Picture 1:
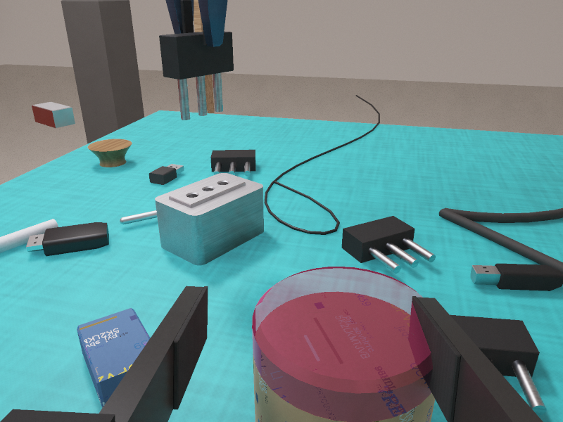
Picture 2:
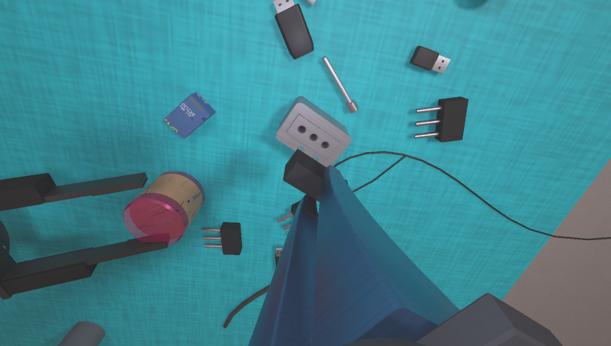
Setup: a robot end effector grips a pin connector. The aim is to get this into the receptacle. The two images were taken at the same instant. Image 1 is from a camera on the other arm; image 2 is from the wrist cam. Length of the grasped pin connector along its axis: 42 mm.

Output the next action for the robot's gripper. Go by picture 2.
It's lined up and straight, so guide it straight in.
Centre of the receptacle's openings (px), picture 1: (208, 188)
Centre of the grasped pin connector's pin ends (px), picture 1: (202, 114)
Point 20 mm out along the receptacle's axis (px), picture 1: (205, 156)
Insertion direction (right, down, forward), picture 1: [0.00, 0.90, 0.43]
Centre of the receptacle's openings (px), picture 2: (313, 137)
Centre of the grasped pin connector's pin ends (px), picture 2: (315, 158)
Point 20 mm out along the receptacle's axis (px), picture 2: (314, 146)
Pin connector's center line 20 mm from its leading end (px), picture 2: (316, 171)
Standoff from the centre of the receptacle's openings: 43.4 mm
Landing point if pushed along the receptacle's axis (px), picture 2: (313, 137)
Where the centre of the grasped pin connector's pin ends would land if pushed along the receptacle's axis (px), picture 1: (208, 188)
